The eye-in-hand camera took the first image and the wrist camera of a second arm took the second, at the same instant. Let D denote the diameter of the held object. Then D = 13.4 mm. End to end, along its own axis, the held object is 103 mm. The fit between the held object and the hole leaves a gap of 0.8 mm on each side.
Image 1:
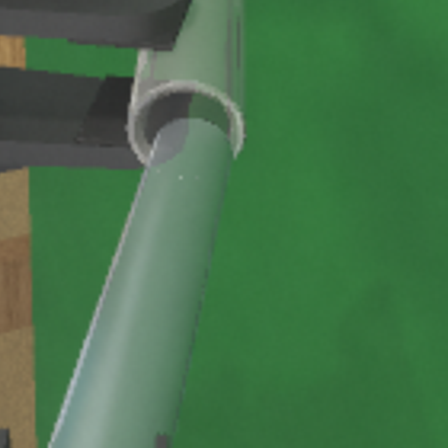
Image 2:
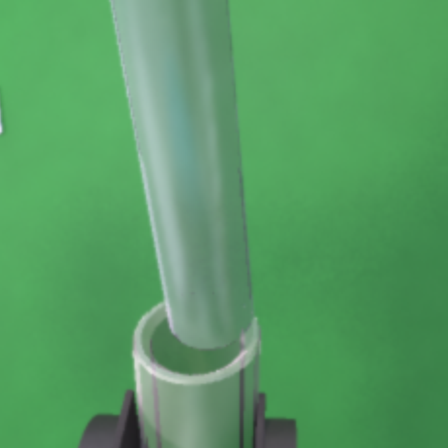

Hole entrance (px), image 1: [186, 132]
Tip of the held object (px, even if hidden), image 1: [193, 149]
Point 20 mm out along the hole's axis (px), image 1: [180, 210]
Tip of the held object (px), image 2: [212, 318]
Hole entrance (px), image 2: [197, 332]
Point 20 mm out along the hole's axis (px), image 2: [194, 225]
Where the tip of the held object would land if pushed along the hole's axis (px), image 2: [212, 327]
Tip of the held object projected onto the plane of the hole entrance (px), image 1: [194, 143]
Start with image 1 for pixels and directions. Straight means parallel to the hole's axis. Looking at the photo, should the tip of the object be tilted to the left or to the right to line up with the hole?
To the left.
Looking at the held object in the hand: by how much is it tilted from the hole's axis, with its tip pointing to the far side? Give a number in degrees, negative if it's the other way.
4
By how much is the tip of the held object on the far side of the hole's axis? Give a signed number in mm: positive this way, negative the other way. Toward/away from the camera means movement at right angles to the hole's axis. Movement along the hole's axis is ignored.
2.1
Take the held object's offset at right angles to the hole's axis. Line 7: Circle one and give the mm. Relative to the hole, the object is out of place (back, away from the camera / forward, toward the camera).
Back, away from the camera, 2.1 mm
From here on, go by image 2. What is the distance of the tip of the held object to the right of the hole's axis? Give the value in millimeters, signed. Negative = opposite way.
2.3
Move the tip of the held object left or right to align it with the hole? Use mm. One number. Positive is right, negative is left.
-2.3
